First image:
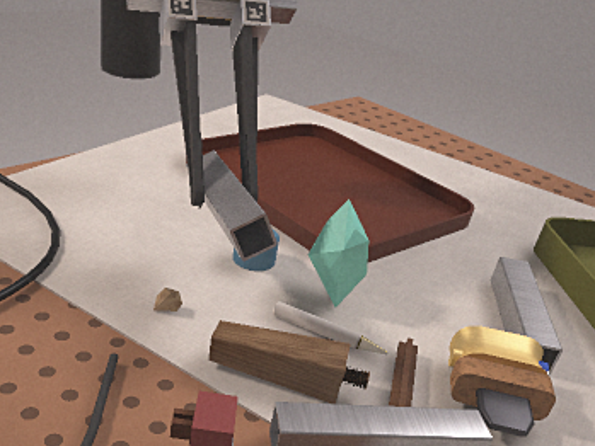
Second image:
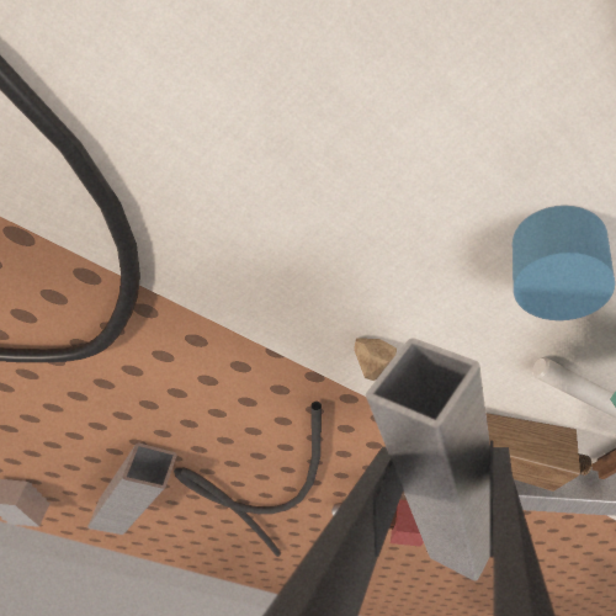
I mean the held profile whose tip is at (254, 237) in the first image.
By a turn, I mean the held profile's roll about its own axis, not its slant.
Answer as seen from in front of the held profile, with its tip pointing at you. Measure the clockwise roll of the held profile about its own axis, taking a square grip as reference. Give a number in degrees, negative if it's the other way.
-27.4
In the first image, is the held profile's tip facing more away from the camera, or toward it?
toward
